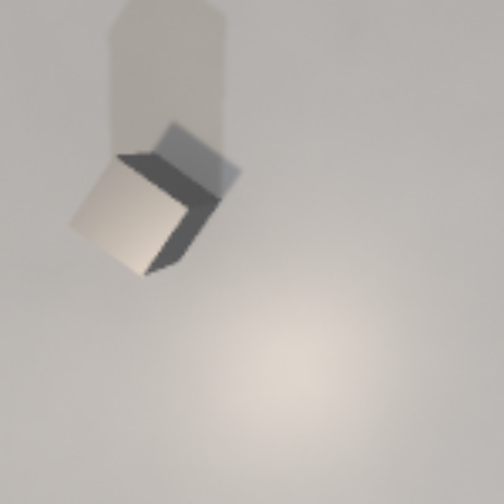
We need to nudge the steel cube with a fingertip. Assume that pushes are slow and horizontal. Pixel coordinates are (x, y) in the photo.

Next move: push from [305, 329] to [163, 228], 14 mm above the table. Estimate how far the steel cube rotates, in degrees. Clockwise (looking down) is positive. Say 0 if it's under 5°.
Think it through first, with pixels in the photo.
In the photo, it goes mostly left.
The center of mass is at [148, 212]. Projected to the push's height, it's at [142, 213].
The push's line passes through the center of mass.
Pushing left, through the center of mass, slides it with almost no turn.
Answer: 0
